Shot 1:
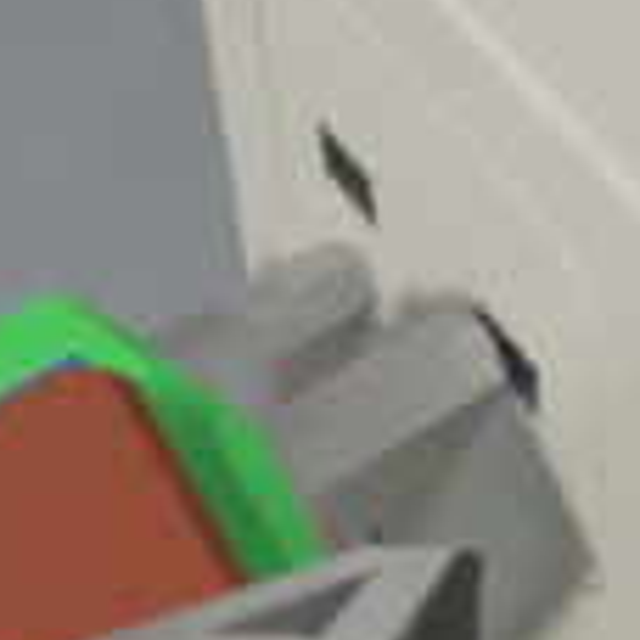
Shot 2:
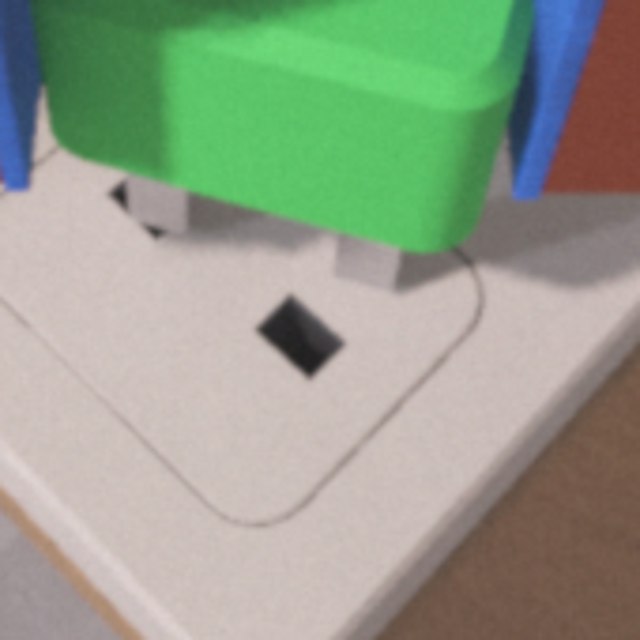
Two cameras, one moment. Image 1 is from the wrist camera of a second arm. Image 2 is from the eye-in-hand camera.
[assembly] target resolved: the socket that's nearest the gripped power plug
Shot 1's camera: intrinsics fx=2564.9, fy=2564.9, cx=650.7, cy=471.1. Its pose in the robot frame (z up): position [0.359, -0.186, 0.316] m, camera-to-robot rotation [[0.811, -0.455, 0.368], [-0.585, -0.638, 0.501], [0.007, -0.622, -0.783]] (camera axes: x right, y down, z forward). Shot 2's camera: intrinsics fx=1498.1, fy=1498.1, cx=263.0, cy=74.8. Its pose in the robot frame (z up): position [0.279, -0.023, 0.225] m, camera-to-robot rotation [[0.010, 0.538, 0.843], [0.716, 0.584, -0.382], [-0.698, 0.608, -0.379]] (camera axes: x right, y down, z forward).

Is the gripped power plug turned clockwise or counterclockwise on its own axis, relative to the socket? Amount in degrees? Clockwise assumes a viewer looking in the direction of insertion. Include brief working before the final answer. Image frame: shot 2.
Across its tip, its midline runs from (136, 206) to (396, 278)
Matched to the socket, that would run from (170, 161) to (365, 329)
So it's rolled about 27° counterclockwise
So: counterclockwise, 27°
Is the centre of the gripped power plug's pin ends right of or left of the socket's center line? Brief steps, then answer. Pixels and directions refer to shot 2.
Tip at (264, 242), socket at (223, 266)
Gap along the axis ≈ 0.6 mm
Pushed straight in, it lands at (264, 244)
Its miss has a component of 41.4 px right
Scale that way ≈ 9.61 px/mm
Offset = 41.4 / 9.61 = 4.3 mm
So: right
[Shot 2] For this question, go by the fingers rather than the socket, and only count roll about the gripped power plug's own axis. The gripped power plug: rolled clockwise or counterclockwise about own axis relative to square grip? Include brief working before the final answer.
Across its tip, its midline runs from (136, 206) to (396, 278)
Square in the fingers, that would run from (128, 239) to (399, 244)
So it's rolled about 17° clockwise
So: clockwise
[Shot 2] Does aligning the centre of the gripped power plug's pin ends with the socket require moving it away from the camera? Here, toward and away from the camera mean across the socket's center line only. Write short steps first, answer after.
Shot 2: tip at (264, 242), socket at (223, 266)
Shot 1: tip at (413, 301), socket at (425, 264)
Let g be the gap along the axis, d the offset away from shot 2's camera, and s the offset to the right in shot 2
s ≈ 4.3 mm
In shot 2 it looks 2.3 mm out along the axis: 0.42 g + 0.91 d - 0.03 s = 2.3
In shot 1 it looks 2.0 mm out along the axis: 0.95 g + 0.03 d + 0.32 s = 2.0
Solving: g = 0.6 mm, d = 2.4 mm
So: no
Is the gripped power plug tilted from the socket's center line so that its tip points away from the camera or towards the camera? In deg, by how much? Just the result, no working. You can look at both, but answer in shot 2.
towards, 4°
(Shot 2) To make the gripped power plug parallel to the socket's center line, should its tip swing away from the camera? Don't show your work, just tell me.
yes
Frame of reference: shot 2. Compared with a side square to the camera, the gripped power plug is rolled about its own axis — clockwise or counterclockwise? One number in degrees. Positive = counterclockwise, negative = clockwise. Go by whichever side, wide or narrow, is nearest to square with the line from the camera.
-14
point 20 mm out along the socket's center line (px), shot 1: (178, 384)
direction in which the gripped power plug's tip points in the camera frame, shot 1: [0.80, -0.51, 0.32]
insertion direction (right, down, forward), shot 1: [0.82, -0.44, 0.36]
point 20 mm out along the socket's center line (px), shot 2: (219, 175)
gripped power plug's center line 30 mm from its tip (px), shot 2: (274, 71)
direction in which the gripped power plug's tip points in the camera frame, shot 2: [-0.03, 0.59, 0.81]
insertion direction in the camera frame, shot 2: [0.00, 0.53, 0.85]
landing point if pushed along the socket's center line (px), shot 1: (420, 298)
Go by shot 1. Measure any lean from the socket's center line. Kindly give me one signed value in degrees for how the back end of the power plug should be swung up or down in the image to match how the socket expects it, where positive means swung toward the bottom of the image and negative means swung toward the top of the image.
-4°
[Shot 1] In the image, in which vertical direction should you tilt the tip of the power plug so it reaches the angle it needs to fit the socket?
Down
